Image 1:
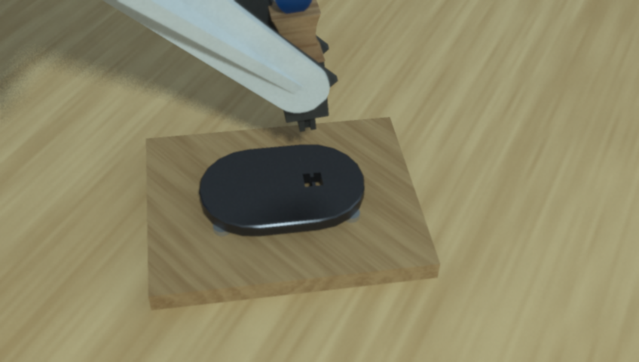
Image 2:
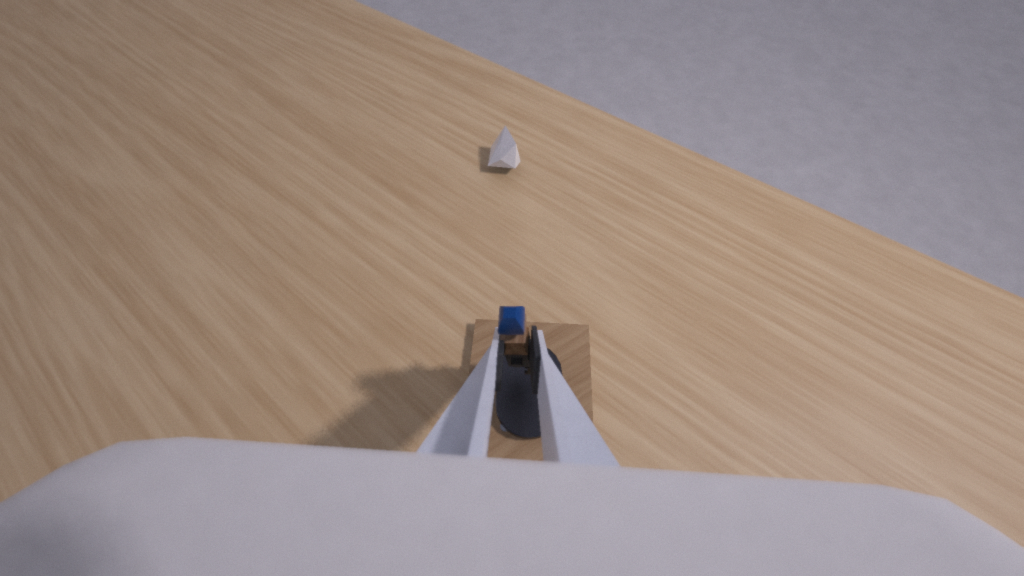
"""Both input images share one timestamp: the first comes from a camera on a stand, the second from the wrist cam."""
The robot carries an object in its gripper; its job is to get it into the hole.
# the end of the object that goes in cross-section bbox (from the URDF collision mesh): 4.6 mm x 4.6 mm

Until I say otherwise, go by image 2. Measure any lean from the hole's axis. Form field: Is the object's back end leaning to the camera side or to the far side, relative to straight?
The back end leans 5° to the camera side.
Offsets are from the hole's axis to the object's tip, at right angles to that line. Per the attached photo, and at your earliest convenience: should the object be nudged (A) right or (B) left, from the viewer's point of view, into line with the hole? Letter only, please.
A
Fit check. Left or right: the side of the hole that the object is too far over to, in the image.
Left
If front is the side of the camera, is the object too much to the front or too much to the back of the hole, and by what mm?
Too much to the front, 1.3 mm.
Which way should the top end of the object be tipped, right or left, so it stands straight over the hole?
It should be tipped right.
